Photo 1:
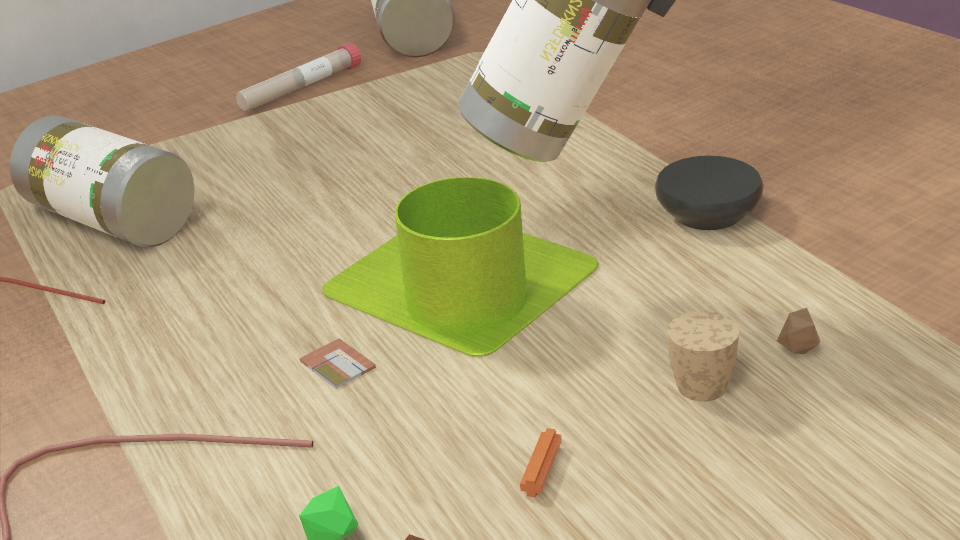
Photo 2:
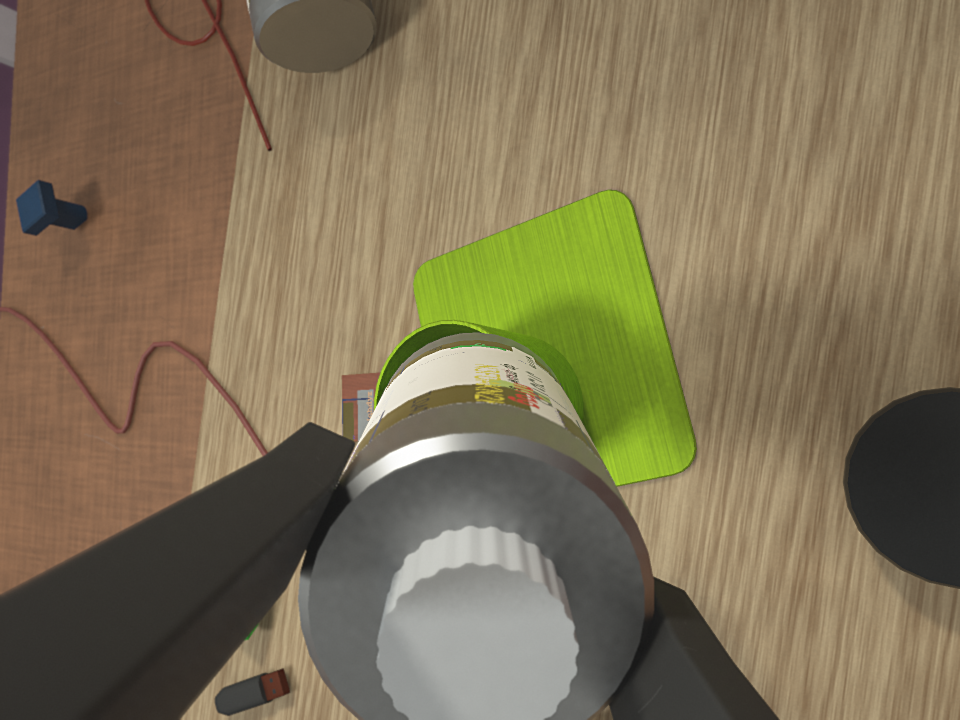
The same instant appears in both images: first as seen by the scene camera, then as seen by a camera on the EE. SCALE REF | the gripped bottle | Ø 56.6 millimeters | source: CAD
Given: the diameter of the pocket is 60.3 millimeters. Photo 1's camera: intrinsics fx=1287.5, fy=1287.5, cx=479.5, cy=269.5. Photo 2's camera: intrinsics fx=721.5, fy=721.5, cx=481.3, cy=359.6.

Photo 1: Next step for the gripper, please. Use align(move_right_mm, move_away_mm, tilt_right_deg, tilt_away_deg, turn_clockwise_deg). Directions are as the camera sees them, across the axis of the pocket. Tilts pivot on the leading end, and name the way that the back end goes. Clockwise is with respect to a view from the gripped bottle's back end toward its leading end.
align(-27.6, -12.8, -32, -4, 0)
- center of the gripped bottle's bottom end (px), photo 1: (506, 131)
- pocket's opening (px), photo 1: (457, 206)
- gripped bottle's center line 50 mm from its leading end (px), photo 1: (556, 44)
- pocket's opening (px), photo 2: (445, 407)
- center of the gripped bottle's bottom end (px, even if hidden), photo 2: (474, 426)
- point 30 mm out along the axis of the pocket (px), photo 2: (396, 407)
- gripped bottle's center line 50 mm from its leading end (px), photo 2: (475, 487)
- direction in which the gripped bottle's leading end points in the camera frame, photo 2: [-0.01, -0.19, 0.98]
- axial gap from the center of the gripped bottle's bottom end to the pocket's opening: 32.7 mm
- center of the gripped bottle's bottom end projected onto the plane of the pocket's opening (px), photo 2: (521, 424)
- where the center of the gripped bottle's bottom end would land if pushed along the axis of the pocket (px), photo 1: (510, 189)
